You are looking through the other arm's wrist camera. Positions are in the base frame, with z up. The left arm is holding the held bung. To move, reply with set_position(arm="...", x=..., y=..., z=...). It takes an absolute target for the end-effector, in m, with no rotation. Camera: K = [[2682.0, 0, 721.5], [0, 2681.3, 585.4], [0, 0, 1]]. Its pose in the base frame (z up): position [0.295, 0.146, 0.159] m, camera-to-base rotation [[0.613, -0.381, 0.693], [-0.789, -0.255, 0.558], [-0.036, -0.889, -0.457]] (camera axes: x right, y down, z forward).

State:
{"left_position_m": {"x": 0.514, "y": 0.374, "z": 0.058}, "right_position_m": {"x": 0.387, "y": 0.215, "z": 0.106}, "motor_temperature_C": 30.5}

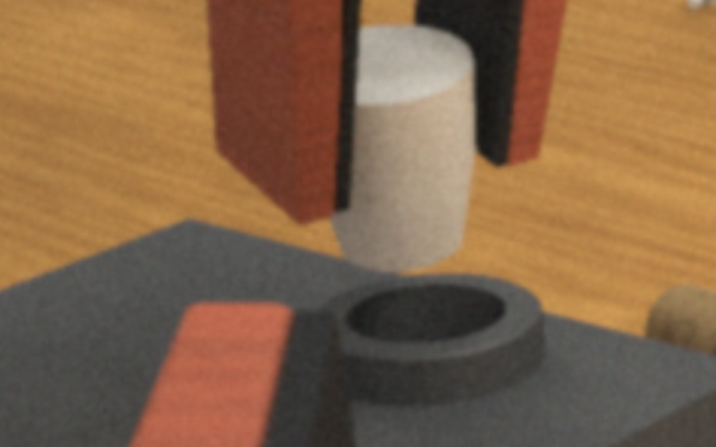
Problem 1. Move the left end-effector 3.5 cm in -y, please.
set_position(arm="left", x=0.514, y=0.339, z=0.058)
